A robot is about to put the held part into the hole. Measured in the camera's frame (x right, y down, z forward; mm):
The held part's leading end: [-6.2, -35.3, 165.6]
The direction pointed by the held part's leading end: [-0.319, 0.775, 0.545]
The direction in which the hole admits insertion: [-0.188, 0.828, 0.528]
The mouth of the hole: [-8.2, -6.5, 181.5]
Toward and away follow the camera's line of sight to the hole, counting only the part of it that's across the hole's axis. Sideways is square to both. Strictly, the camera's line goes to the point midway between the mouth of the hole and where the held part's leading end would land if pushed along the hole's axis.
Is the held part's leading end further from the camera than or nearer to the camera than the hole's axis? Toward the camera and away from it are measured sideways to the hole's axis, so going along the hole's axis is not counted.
Further
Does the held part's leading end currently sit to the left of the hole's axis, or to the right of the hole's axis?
Left
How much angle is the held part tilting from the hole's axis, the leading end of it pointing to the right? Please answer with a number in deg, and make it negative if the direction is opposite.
-7.9
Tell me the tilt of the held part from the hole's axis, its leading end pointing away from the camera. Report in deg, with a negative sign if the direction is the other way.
2.1
